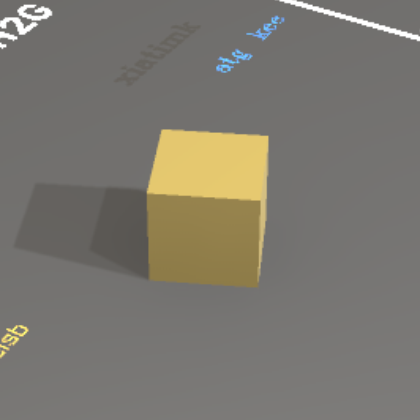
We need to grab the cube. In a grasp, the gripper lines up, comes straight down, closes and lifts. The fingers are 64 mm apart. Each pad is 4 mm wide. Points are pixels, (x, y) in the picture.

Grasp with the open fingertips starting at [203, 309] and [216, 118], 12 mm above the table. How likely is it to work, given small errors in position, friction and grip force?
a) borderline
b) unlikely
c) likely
c
